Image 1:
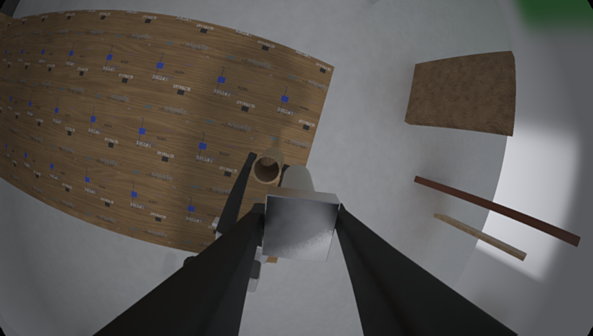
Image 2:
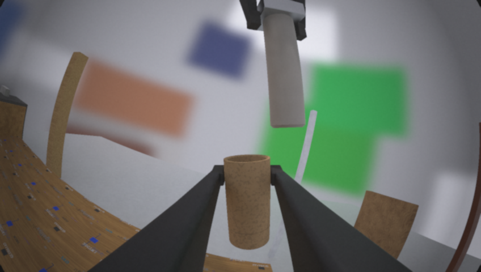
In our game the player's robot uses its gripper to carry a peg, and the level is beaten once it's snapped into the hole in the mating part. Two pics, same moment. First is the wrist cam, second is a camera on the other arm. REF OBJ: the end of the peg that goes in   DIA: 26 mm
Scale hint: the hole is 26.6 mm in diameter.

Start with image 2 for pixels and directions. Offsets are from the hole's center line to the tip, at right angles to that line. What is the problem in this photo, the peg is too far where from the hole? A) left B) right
B
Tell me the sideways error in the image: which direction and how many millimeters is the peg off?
Right, 29.5 mm
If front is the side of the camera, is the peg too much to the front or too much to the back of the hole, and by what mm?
Too much to the back, 12.7 mm.
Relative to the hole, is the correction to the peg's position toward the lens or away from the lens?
Toward the lens
